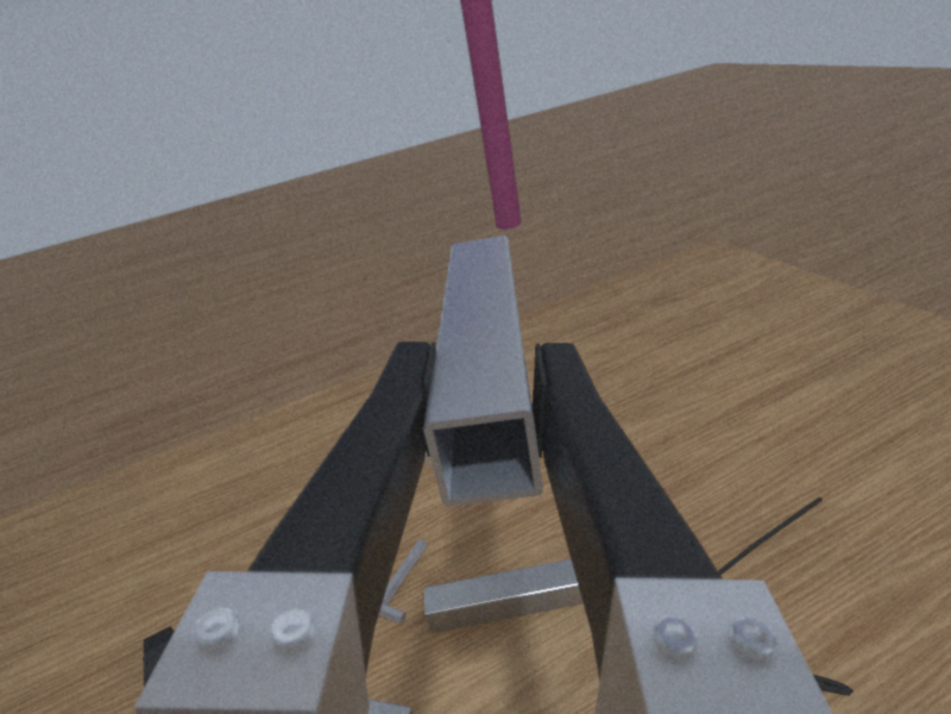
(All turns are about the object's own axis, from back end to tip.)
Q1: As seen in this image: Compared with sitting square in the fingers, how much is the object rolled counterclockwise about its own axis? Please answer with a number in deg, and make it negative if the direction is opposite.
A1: +10

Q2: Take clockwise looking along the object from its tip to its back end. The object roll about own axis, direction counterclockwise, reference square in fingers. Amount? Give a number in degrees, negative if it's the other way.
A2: -10

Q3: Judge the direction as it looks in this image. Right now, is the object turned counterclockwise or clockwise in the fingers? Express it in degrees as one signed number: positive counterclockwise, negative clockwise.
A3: +10
